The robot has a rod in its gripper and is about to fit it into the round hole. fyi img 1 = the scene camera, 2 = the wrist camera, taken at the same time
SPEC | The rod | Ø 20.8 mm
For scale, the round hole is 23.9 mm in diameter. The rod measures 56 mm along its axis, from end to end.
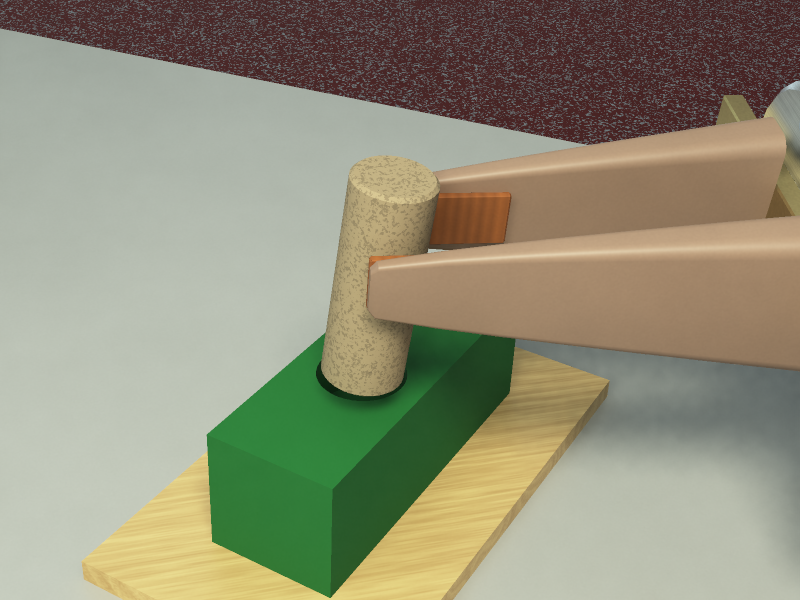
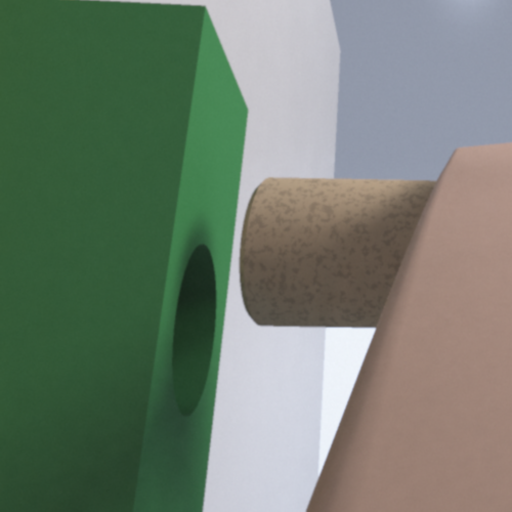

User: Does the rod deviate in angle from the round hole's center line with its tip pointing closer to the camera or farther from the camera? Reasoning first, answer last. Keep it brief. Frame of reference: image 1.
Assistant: If it were straight, the rod would be seen about 54° from end-on
It's seen about 52° from end-on
Its tail end leans 54 - 52 = 2° closer to the camera, so its tip points farther from the camera
So: Farther
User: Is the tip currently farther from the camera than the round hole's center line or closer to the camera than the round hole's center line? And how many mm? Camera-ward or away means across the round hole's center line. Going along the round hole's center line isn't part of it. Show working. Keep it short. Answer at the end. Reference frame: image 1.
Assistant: Image 1: tip at [361, 372], round hole at [361, 373]
Image 2: tip at [260, 250], round hole at [196, 328]
Let g be the gap along the axis, d the offset away from image 1's camera, and s the offset to the right in image 1
s ≈ 0.0 mm
In image 1 it looks 0.2 mm out along the axis: 0.81 g + 0.59 d = 0.2
In image 2 it looks -10.7 mm across the axis (down is positive): 0.92 d + 0.38 s = -10.7
Solving: g = 8.7 mm, d = -11.6 mm
So: Closer, 11.6 mm
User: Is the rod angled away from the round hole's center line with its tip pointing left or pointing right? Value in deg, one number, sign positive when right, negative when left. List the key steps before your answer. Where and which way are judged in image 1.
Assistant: Tip at [361, 372]
50 mm back along its center line: [391, 200]
If it were straight, that would be at [367, 195]
The difference has a component of 23.6 px right
At about 4.39 px/mm, that's 23.6 / 4.39 = 5.4 mm
Its tail end leans asin(5.4 / 50) = 6° that way, so its tip points left
So: -6
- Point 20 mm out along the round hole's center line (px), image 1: [363, 309]
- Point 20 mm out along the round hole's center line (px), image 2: [338, 328]
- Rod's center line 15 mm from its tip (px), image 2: [366, 252]
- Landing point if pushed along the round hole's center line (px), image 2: [196, 249]
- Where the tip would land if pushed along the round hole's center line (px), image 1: [361, 400]
